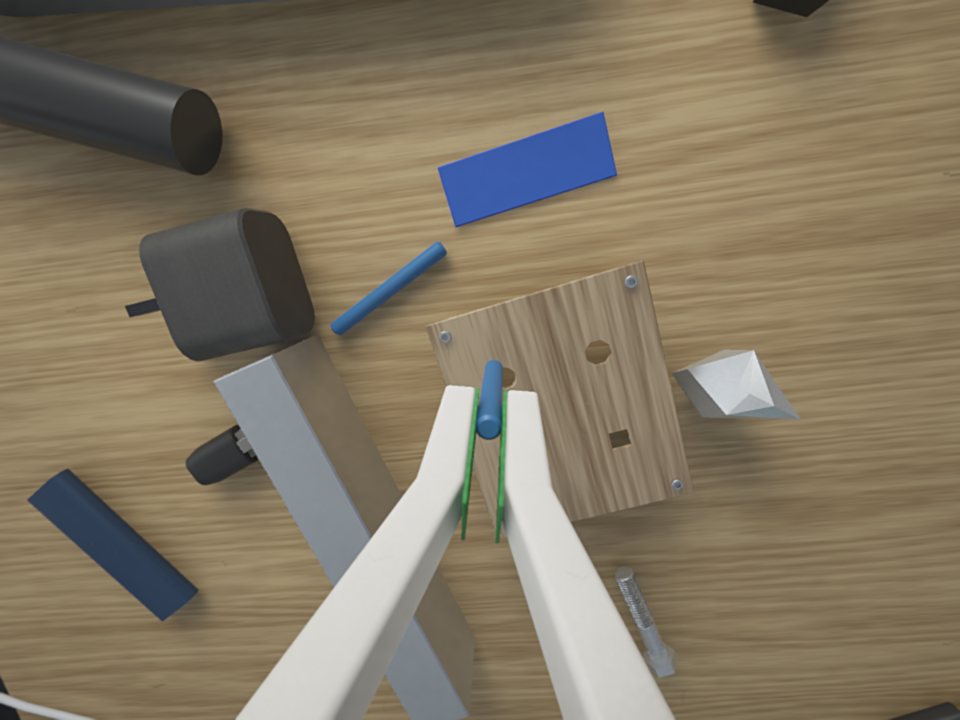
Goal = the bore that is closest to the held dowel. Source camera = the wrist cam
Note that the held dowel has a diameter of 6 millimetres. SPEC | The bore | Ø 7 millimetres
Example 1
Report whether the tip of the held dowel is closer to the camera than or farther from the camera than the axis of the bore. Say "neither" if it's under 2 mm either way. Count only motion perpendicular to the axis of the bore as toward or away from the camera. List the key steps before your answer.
Leading end at (493, 367), bore at (505, 378)
Gap along the axis ≈ 4.2 mm
Pushed straight in, it lands at (494, 364)
Its miss has a component of 14.0 px closer to the camera
Scale that way ≈ 2.82 px/mm
Offset = 14.0 / 2.82 = 5.0 mm
Answer: closer
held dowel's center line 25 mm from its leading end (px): (491, 390)
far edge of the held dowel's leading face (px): (493, 374)
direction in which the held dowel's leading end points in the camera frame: [0.05, -0.25, 0.97]
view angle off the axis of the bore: 16°
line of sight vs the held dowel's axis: 15°
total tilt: 0°
